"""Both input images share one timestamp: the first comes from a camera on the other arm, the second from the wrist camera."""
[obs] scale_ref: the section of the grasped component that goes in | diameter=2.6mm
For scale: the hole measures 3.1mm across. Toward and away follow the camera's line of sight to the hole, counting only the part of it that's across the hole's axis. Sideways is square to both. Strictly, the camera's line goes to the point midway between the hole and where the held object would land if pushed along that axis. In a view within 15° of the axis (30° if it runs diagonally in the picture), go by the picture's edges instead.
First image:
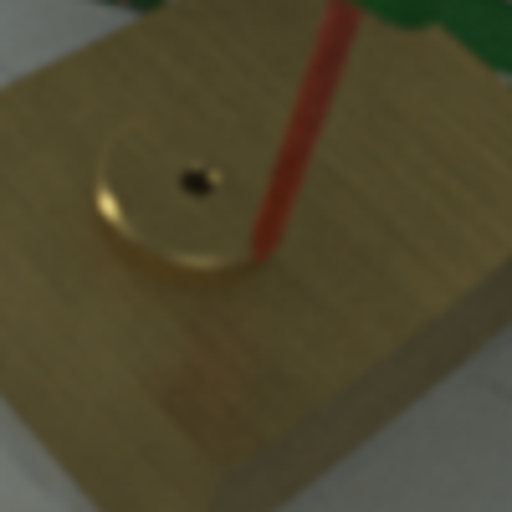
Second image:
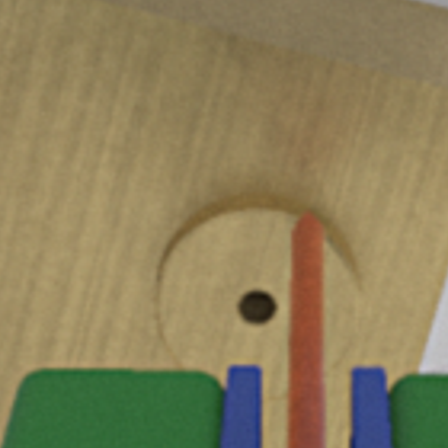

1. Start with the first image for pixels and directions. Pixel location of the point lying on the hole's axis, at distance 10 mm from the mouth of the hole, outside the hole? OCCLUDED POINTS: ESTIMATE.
(221, 100)
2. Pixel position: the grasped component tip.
(255, 263)
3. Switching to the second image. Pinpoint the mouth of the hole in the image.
(257, 308)
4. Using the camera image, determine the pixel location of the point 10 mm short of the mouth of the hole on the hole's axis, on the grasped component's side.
(254, 366)
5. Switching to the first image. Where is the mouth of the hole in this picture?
(197, 180)
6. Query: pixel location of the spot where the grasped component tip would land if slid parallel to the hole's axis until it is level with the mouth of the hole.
(255, 264)
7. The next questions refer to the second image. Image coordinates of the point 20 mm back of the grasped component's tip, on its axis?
(307, 326)
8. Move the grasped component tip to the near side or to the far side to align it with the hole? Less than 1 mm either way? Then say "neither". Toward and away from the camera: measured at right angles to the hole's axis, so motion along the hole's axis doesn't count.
Far side
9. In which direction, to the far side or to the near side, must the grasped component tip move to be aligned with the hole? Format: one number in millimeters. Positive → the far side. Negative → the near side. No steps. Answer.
8.4
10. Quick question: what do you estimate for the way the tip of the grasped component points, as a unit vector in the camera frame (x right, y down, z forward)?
[0.01, -0.22, 0.98]
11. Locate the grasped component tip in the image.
(308, 212)
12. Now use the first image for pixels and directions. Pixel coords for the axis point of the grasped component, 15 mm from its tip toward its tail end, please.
(299, 141)
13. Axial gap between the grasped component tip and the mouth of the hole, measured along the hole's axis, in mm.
0.2 mm
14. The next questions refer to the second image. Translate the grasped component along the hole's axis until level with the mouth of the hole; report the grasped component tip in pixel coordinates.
(308, 212)
